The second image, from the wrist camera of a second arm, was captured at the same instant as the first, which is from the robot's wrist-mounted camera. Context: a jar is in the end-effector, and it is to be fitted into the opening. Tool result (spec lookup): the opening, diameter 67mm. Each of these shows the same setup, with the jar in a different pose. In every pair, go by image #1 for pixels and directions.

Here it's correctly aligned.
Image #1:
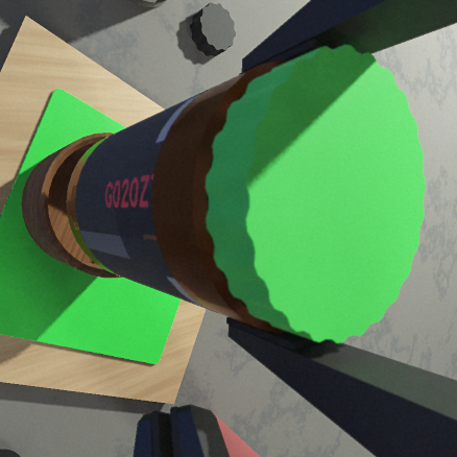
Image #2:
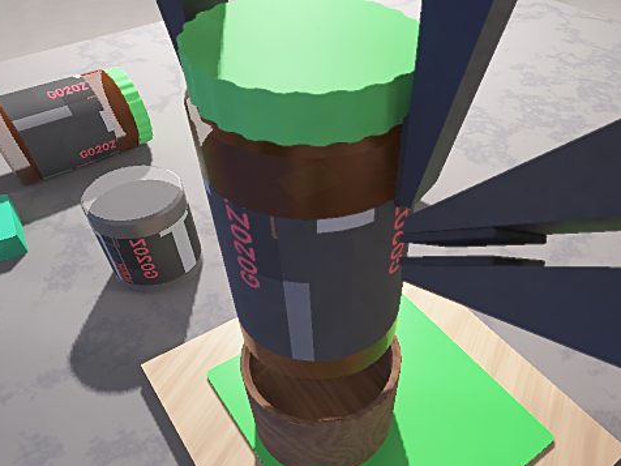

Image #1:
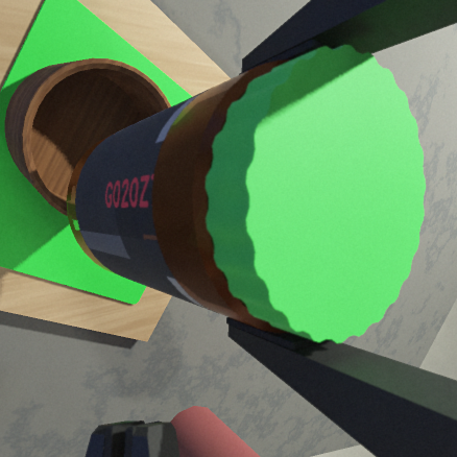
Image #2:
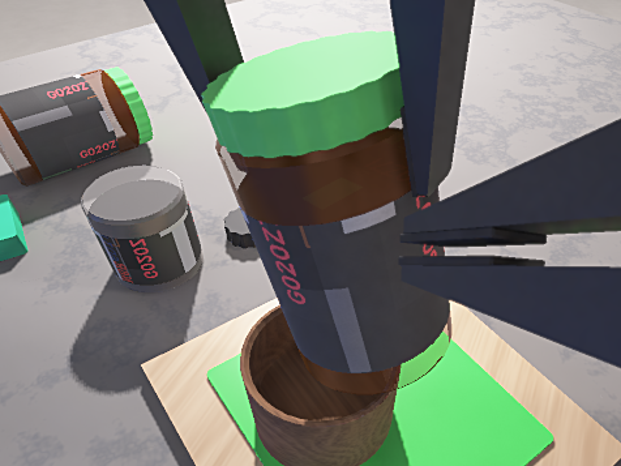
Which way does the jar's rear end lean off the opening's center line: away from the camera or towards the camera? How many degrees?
towards, 5.8°

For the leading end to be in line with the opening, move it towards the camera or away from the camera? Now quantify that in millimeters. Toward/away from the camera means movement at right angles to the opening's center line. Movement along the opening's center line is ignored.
towards, 16.8 mm

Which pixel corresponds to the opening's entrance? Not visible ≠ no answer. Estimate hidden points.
(110, 148)

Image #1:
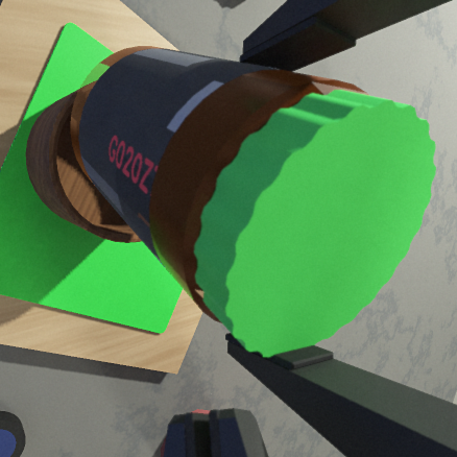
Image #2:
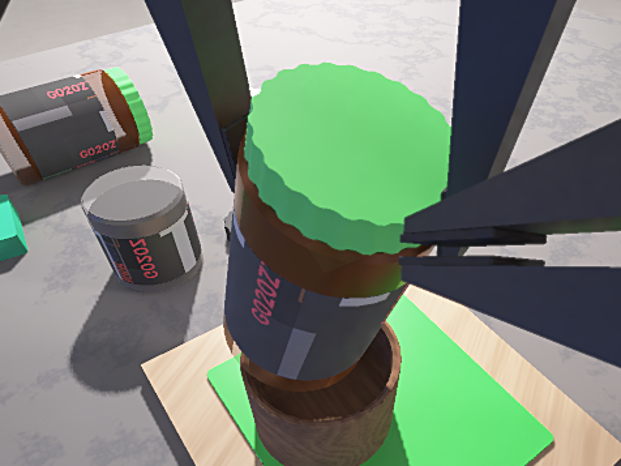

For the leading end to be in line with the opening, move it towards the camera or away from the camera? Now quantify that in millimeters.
towards, 3.8 mm

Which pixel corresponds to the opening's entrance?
(133, 163)

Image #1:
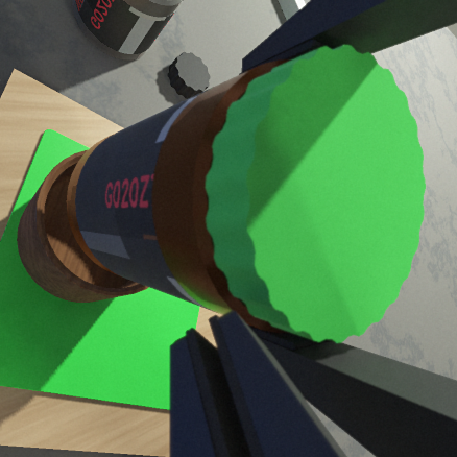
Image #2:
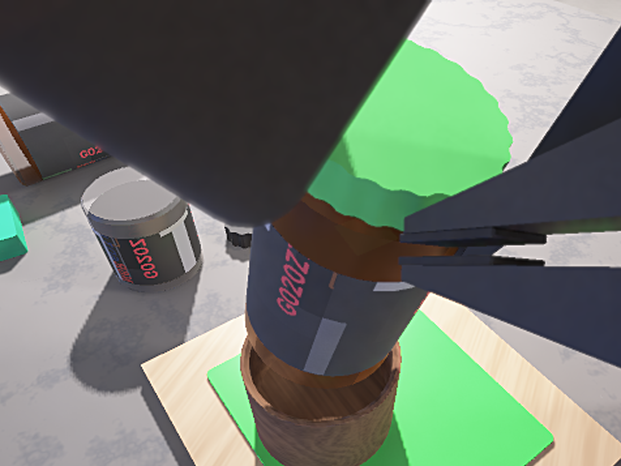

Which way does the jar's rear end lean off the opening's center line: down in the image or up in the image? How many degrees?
down, 14.9°

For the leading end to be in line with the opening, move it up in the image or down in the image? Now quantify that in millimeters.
down, 2.5 mm

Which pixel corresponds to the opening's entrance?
(116, 220)
